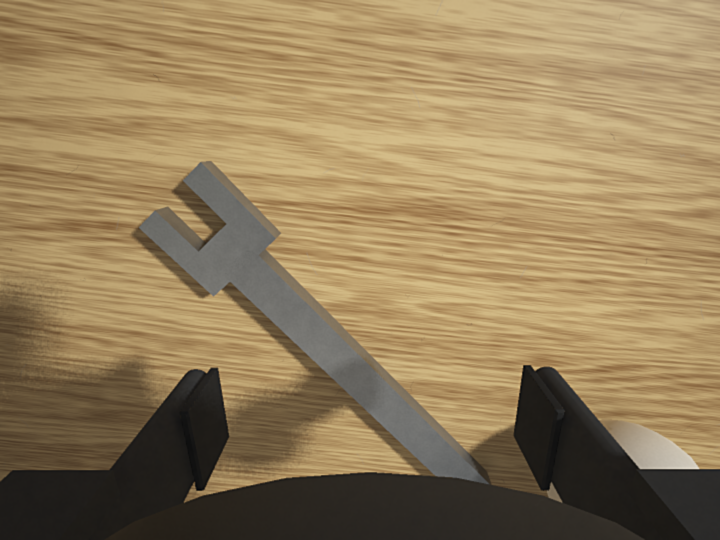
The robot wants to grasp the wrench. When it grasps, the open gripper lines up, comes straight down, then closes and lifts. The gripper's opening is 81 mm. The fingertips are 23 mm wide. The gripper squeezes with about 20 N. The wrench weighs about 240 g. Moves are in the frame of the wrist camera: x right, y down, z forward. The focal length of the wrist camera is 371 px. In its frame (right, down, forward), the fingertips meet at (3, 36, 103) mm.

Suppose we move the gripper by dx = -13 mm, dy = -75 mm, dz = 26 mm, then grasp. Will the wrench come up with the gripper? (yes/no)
no
